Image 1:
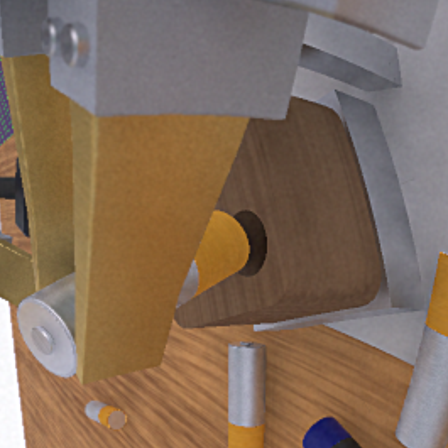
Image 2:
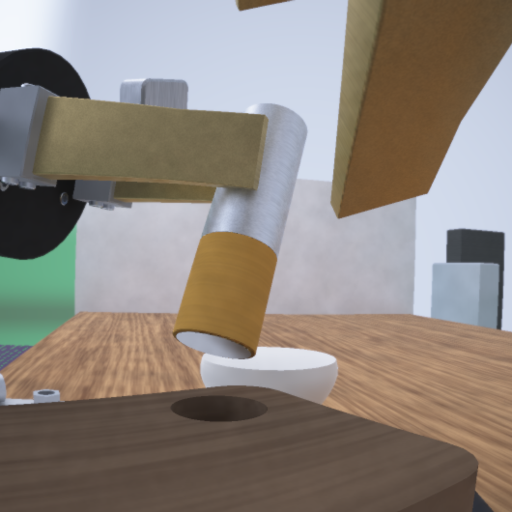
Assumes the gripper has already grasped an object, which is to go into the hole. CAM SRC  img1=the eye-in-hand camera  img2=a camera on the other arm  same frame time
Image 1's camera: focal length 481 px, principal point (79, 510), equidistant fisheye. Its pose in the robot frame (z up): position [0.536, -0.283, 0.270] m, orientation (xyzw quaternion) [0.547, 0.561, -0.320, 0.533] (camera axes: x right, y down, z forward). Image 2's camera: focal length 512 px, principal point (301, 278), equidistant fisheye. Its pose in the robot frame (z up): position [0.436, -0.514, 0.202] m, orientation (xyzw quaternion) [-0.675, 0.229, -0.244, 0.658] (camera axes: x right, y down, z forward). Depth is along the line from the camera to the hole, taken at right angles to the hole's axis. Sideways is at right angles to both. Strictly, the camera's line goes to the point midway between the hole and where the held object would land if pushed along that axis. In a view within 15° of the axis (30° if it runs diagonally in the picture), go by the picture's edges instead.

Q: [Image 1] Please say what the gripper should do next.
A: Swing the object's back end 18 degrees up in the image and 20 degrees farther from the camera, pivoting on its tip. Shift the object 5.8 mm farther from the camera. Then guide it straight in.
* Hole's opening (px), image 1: (245, 243)
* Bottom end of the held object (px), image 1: (220, 241)
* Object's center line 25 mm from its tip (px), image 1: (170, 267)
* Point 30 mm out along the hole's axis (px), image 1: (165, 241)
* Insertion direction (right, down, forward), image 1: [0.95, -0.22, 0.23]
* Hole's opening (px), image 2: (219, 407)
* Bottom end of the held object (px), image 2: (213, 346)
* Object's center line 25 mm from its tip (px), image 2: (237, 255)
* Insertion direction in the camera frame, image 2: [-0.03, 1.00, 0.02]
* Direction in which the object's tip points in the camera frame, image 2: [-0.19, 0.90, -0.40]
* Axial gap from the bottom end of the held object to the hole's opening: 13.9 mm
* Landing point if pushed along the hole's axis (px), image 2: (213, 401)
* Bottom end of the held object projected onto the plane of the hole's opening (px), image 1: (256, 243)

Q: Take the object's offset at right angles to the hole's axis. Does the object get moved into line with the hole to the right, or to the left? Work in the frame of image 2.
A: right

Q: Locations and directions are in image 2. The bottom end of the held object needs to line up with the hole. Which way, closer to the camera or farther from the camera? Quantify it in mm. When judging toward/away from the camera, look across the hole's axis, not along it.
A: 5.6 mm closer

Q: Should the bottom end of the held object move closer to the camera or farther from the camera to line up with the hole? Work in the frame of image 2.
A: Closer
